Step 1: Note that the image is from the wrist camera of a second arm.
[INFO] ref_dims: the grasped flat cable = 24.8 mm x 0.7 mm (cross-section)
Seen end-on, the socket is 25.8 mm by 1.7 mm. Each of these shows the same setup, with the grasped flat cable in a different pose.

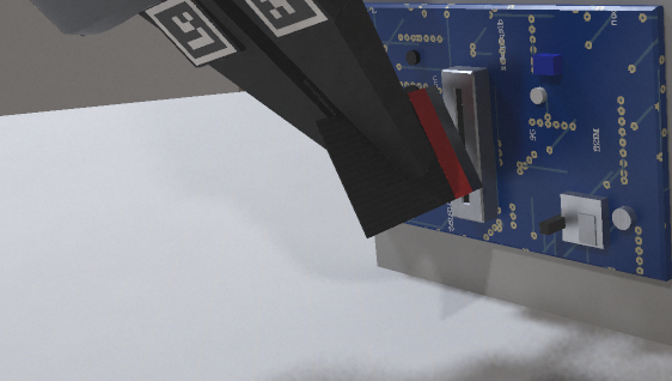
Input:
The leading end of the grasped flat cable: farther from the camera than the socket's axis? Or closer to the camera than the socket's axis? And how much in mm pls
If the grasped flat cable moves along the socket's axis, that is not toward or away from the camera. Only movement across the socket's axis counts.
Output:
Closer, 0.9 mm

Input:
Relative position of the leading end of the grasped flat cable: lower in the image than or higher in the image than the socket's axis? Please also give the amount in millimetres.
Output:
Higher, 2.4 mm

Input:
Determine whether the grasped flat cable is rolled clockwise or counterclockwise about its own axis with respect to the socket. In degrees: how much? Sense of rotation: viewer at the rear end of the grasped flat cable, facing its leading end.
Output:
Counterclockwise, 26°
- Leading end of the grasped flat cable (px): (458, 136)
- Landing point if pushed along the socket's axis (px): (461, 135)
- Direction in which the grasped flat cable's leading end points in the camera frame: [0.63, -0.22, 0.74]

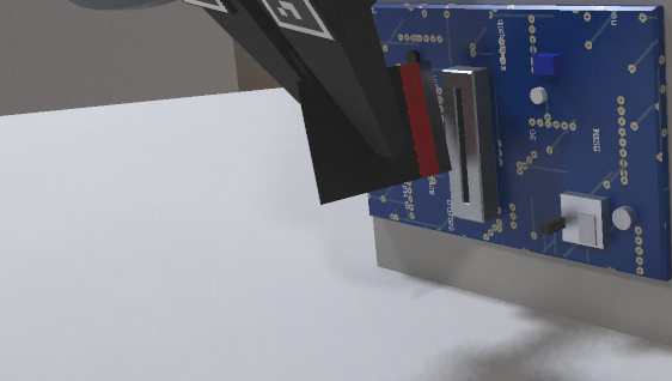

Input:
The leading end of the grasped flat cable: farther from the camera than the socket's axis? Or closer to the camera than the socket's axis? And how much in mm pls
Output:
Farther, 2.8 mm

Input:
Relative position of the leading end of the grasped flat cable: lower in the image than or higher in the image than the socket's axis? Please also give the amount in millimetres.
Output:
Higher, 7.9 mm

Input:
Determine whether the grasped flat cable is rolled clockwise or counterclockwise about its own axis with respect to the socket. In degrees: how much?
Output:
Counterclockwise, 12°
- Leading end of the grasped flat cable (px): (440, 115)
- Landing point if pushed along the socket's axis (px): (442, 115)
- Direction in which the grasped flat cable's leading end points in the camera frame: [0.70, -0.15, 0.70]

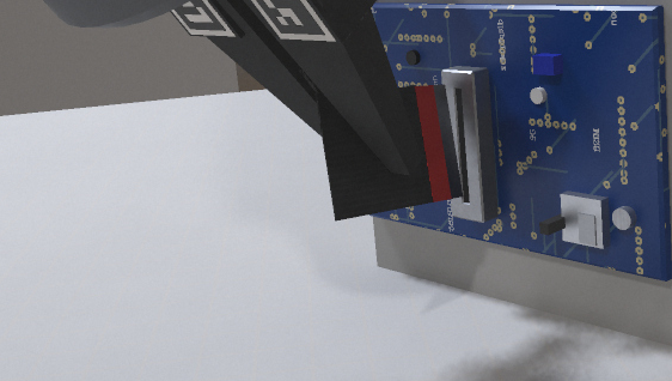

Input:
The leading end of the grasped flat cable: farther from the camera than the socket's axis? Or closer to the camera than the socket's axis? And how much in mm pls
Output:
Closer, 0.7 mm

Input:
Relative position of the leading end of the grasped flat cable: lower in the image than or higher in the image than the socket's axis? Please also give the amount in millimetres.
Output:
Higher, 1.9 mm

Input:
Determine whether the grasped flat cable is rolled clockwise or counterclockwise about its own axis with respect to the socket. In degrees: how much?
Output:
Counterclockwise, 13°
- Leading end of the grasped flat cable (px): (452, 140)
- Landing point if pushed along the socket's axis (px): (461, 137)
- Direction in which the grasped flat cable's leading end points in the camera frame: [0.67, -0.08, 0.73]

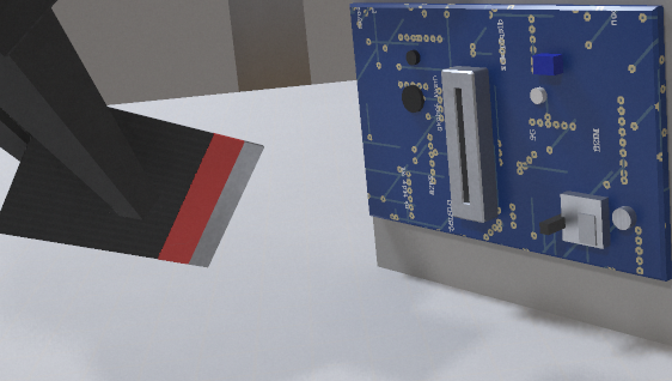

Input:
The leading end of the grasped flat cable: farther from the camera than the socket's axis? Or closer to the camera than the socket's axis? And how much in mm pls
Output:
Closer, 7.0 mm

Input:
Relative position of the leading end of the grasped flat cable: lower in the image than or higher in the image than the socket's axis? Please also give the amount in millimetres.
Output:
Higher, 1.9 mm

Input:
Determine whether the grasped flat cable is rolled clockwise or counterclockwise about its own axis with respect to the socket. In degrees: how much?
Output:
Clockwise, 22°
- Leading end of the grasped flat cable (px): (235, 207)
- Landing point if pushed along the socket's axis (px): (480, 131)
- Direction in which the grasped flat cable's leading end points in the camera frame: [0.77, 0.22, 0.60]

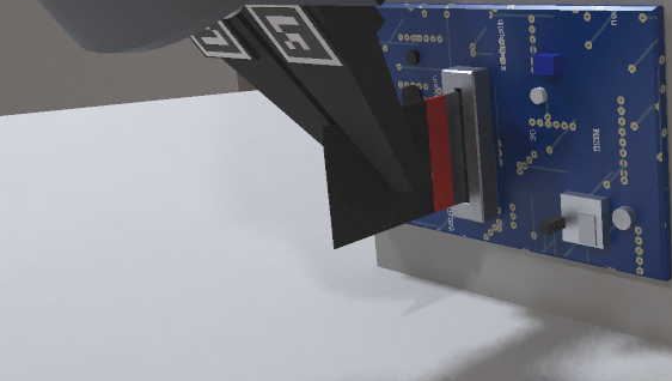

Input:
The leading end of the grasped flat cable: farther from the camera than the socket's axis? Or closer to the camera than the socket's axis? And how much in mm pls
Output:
0.0 mm

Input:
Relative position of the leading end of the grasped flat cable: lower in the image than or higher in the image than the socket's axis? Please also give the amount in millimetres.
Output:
0.0 mm

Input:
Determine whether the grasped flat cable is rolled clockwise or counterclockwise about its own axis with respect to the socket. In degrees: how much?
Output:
0°
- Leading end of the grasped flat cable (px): (461, 146)
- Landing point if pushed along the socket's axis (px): (461, 146)
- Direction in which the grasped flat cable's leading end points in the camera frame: [0.72, -0.21, 0.66]

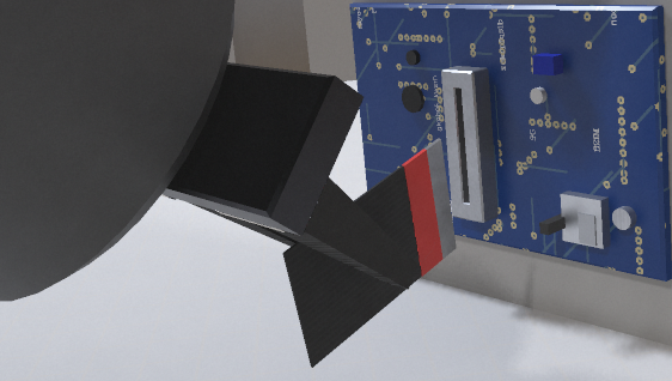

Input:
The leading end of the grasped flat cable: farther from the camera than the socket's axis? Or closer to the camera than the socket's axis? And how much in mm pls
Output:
Closer, 22.5 mm

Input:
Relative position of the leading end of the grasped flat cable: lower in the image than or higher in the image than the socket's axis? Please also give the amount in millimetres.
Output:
Lower, 8.3 mm

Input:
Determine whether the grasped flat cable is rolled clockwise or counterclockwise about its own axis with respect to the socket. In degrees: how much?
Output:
Clockwise, 11°
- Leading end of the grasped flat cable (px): (447, 194)
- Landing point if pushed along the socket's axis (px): (547, 158)
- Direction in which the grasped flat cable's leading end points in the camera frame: [0.67, -0.47, 0.58]
